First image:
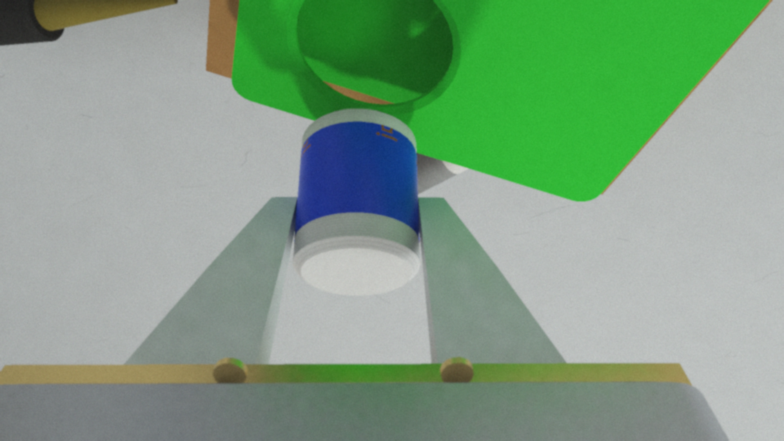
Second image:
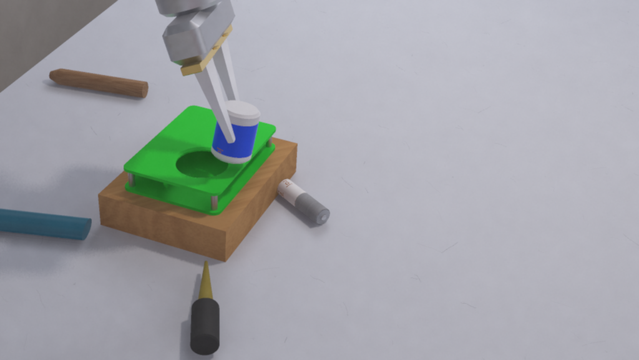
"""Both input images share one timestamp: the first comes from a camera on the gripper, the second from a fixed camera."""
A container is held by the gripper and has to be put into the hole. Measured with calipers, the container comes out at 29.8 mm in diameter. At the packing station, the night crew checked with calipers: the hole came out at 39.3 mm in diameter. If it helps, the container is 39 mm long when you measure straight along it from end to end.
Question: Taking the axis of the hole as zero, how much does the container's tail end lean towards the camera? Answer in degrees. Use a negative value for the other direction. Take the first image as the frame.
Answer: -7
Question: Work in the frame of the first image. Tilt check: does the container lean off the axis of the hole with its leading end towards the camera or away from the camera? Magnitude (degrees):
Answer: Towards, 7°
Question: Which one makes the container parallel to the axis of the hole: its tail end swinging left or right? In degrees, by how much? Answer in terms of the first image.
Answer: Left, 10°
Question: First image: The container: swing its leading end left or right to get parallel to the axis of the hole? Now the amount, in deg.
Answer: Right, 10°
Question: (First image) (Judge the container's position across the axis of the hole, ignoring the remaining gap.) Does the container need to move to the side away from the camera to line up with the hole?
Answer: No
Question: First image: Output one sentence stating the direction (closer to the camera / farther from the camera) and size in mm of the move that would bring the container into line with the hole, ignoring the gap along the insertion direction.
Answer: Move it 22.0 mm closer to the camera.
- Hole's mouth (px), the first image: (372, 48)
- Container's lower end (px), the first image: (359, 139)
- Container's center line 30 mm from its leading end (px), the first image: (357, 240)
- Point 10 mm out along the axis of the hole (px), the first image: (365, 74)
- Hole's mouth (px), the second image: (202, 162)
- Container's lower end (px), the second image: (230, 155)
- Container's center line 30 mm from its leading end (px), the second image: (238, 118)
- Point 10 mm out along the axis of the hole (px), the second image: (201, 150)
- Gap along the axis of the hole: 9.7 mm
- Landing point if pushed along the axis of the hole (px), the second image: (230, 166)
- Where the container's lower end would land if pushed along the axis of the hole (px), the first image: (365, 115)
